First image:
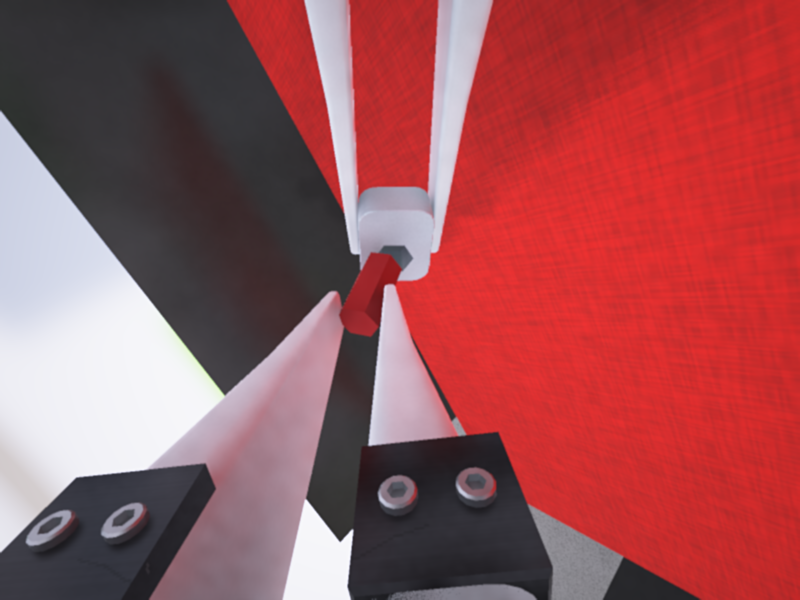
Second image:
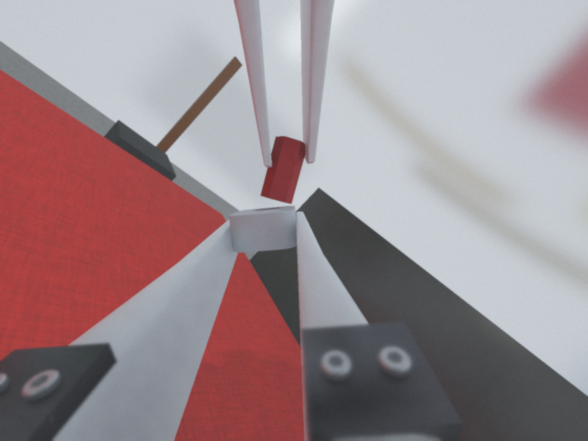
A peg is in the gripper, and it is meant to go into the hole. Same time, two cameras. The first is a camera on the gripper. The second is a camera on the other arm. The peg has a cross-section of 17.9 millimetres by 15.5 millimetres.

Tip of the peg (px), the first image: (383, 266)
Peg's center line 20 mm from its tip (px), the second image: (285, 164)
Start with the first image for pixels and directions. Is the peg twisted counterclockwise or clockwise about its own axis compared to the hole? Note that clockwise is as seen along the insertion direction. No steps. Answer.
Counterclockwise
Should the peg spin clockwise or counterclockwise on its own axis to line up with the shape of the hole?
Clockwise
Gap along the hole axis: 4 mm
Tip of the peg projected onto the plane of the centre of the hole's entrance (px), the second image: (276, 208)
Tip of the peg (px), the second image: (276, 200)
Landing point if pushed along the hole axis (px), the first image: (382, 259)
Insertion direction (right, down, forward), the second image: [0.09, 0.99, 0.13]
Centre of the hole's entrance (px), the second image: (267, 209)
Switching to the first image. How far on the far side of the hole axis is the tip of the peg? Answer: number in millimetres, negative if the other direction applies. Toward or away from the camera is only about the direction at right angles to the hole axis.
0
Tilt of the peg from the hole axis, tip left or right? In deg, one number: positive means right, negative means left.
+20
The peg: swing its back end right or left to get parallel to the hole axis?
Right
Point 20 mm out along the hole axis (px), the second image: (263, 172)
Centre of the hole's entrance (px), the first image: (393, 258)
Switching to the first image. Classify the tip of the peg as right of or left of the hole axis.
Left
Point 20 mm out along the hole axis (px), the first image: (396, 291)
